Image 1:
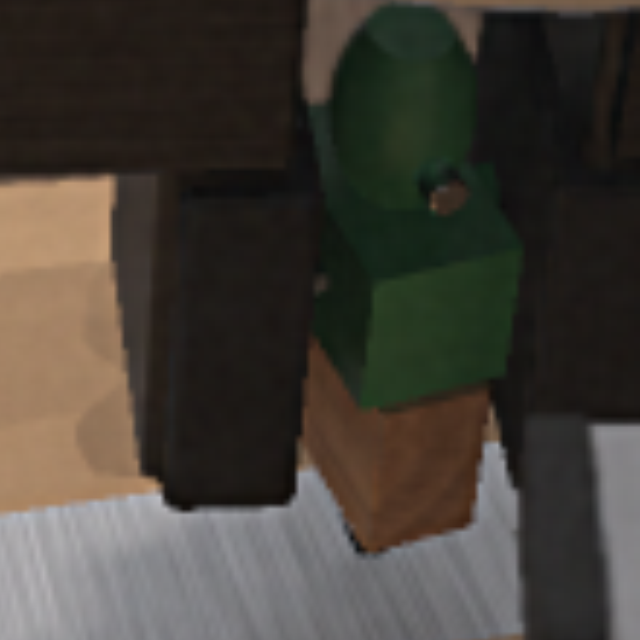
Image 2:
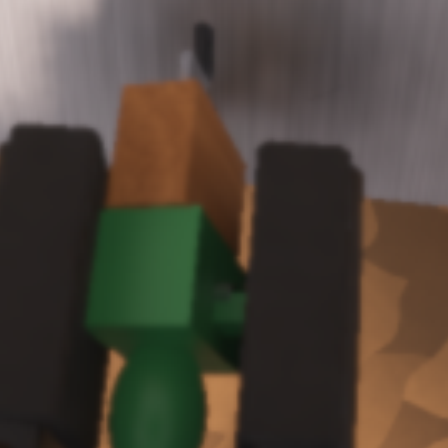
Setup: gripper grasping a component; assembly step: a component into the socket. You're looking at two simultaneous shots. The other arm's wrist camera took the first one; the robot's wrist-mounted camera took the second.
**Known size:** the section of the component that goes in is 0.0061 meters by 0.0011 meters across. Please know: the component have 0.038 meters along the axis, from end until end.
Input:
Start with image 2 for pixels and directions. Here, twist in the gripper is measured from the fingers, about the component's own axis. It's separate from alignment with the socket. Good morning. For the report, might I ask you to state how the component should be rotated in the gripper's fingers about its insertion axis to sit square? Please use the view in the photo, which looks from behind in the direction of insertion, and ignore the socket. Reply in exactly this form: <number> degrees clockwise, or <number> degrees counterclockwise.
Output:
16.1 degrees clockwise
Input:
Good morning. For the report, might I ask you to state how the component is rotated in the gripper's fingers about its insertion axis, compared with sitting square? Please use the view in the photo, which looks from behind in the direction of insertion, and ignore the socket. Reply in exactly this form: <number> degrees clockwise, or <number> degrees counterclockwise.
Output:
16.1 degrees counterclockwise
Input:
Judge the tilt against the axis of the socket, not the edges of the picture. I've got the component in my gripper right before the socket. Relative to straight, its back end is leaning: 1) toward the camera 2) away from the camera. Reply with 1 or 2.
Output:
2
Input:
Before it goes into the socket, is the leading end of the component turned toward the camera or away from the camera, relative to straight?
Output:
toward
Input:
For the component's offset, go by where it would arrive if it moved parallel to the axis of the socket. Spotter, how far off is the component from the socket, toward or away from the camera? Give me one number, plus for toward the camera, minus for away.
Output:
-1.0 mm
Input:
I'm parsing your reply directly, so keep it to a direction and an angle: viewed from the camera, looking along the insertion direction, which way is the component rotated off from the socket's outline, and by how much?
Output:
counterclockwise 12.9°
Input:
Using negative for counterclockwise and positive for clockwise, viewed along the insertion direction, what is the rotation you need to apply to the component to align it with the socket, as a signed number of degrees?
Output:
+12.9°
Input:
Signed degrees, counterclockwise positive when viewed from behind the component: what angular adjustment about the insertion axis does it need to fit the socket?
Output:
-12.9
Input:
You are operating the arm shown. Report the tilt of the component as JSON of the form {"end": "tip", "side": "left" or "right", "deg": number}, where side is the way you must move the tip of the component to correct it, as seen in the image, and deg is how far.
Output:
{"end": "tip", "side": "right", "deg": 10.1}
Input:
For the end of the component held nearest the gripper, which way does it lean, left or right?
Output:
right
